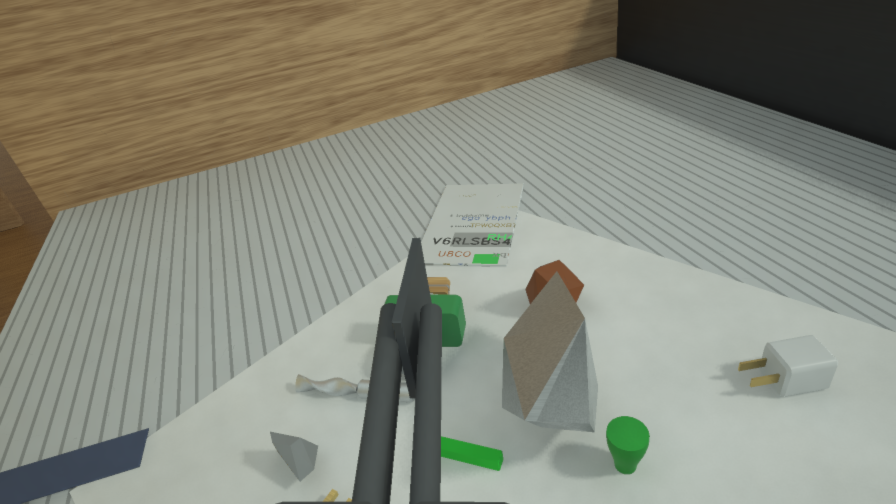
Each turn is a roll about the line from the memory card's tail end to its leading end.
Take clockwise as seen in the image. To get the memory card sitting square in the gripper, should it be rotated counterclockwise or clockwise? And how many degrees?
7° clockwise

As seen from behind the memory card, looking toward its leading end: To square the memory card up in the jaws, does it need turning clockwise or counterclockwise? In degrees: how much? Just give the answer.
7° clockwise
